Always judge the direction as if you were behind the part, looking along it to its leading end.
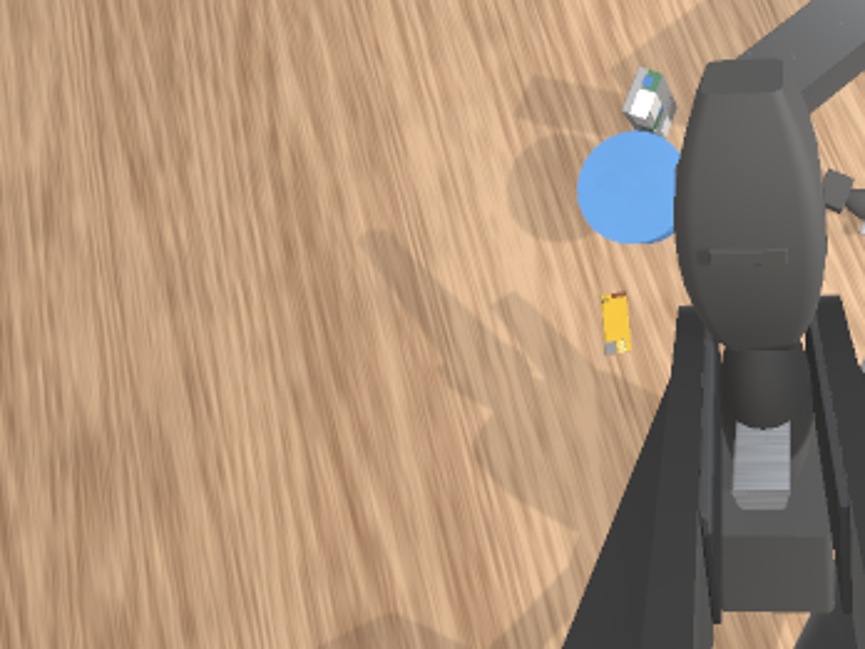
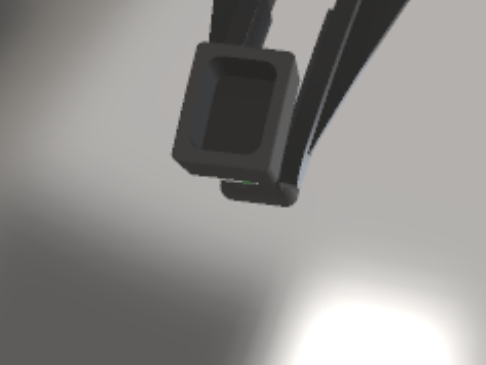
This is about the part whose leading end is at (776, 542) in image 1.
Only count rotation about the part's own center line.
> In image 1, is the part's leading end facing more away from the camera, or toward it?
Away
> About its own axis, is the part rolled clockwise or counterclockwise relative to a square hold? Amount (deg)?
5° clockwise
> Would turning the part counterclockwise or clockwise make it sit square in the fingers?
Counterclockwise
